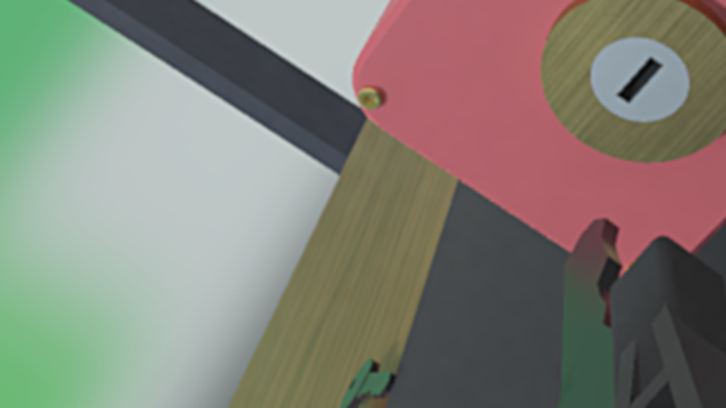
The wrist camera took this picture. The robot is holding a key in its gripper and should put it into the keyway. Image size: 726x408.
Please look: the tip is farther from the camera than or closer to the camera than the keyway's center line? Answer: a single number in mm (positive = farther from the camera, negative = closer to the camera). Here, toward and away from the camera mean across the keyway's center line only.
-2.1
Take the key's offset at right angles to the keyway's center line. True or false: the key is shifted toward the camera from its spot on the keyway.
True
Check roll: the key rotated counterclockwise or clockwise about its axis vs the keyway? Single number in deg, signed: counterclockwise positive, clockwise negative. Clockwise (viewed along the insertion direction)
-3
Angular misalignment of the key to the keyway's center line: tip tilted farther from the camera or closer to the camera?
farther
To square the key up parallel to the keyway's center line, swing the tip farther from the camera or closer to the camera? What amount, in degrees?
closer, 15°
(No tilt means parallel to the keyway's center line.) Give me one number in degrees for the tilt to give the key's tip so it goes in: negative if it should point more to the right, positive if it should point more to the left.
-6°
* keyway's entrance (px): x=639, y=80
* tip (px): x=594, y=232
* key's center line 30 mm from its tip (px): x=596, y=369
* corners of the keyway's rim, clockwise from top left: x=650, y=56, x=663, y=65, x=628, y=103, x=615, y=95
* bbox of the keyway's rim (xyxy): [615, 56, 663, 103]
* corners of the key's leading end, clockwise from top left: x=593, y=219, x=607, y=229, x=594, y=245, x=580, y=234
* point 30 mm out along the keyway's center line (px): x=612, y=207
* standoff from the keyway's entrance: 38.0 mm
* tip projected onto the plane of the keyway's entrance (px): x=631, y=66
